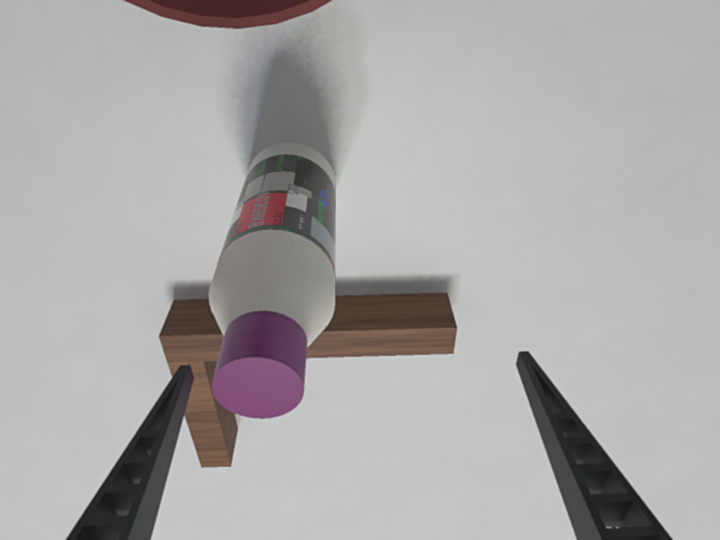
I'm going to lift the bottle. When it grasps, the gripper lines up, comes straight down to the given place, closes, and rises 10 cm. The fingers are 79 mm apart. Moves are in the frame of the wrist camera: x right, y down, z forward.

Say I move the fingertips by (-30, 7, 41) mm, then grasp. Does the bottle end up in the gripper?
Yes.

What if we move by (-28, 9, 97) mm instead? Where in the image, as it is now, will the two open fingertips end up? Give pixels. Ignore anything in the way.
(200, 347) and (382, 339)

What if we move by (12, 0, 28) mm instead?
(263, 352) and (527, 341)

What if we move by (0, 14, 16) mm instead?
(211, 409) and (498, 397)

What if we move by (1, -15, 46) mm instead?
(241, 297) and (477, 288)

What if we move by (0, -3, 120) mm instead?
(275, 315) and (439, 308)
